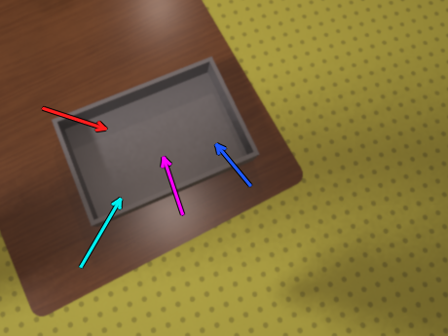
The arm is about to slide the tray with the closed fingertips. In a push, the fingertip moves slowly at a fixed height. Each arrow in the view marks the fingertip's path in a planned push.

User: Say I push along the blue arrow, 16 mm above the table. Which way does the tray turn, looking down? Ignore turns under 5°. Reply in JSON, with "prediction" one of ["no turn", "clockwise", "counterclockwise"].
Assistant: {"prediction": "counterclockwise"}
